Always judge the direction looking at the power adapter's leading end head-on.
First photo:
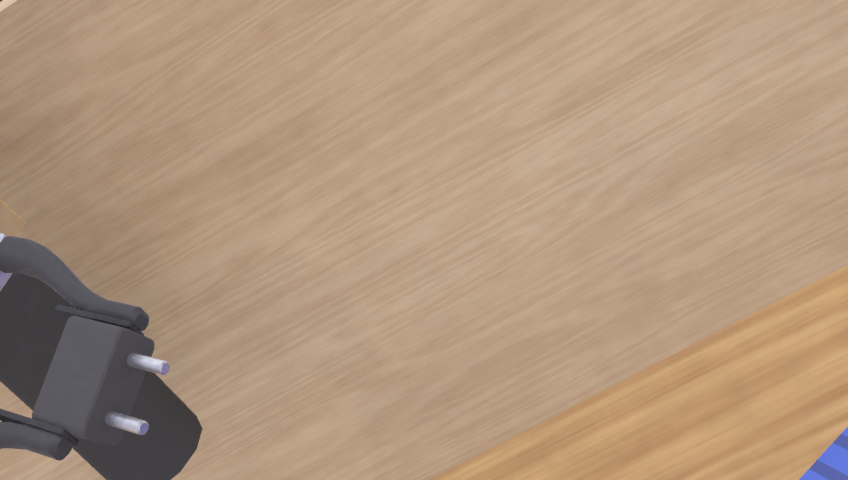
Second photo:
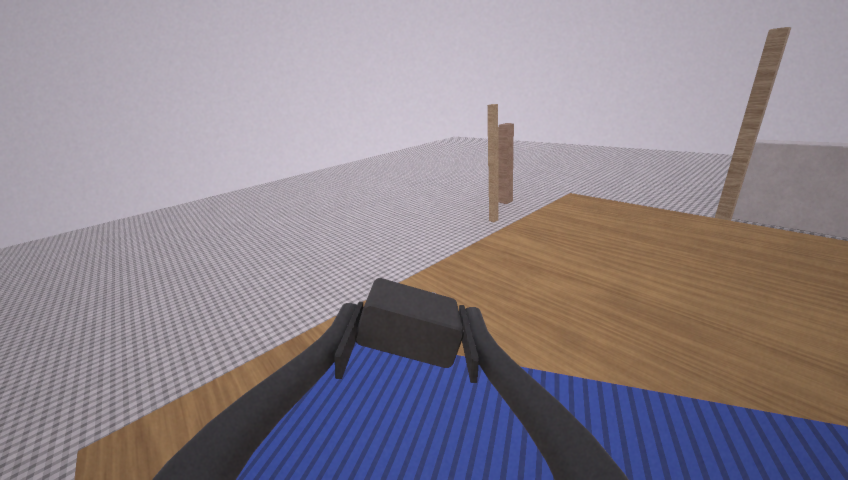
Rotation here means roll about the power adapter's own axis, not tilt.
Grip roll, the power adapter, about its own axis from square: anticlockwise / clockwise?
anticlockwise
